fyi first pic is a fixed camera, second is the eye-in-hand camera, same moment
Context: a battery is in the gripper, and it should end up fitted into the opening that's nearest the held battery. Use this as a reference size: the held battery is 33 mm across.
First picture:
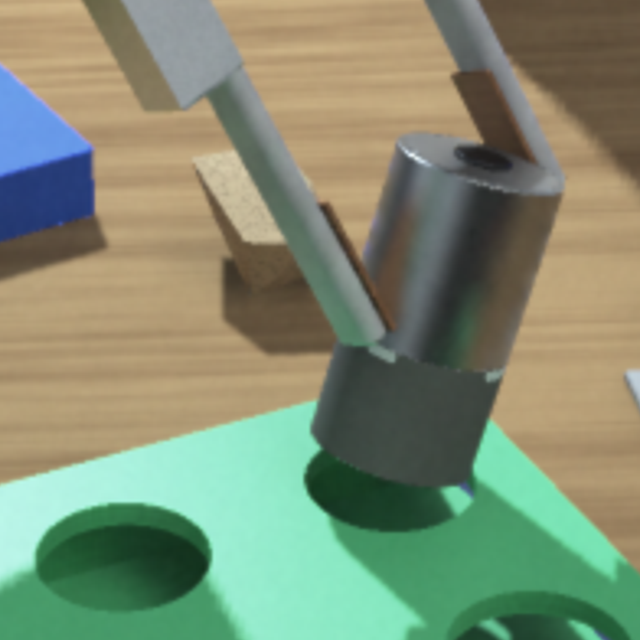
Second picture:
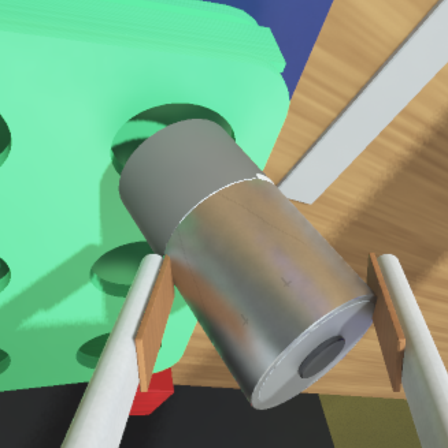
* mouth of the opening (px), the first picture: x=390, y=480
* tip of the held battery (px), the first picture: x=389, y=451
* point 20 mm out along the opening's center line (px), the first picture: x=393, y=397
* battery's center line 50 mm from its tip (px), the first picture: x=464, y=216
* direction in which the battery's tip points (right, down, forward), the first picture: [-0.24, 0.90, 0.37]
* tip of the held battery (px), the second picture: x=176, y=168
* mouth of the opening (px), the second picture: x=174, y=151
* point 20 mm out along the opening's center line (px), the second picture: x=184, y=206
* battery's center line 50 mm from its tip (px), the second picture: x=287, y=312
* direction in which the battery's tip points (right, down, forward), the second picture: [-0.57, -0.59, 0.57]
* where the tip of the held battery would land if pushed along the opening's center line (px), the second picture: x=173, y=150
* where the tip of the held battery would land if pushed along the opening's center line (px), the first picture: x=388, y=480

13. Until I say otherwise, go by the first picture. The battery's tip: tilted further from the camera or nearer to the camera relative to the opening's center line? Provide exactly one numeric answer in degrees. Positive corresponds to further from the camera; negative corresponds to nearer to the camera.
-15

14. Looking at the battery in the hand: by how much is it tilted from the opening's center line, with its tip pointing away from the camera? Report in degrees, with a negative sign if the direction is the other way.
-15

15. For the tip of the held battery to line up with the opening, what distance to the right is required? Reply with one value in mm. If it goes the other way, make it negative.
0.3

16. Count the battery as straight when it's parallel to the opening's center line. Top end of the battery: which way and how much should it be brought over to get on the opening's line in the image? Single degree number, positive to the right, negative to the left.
-14°
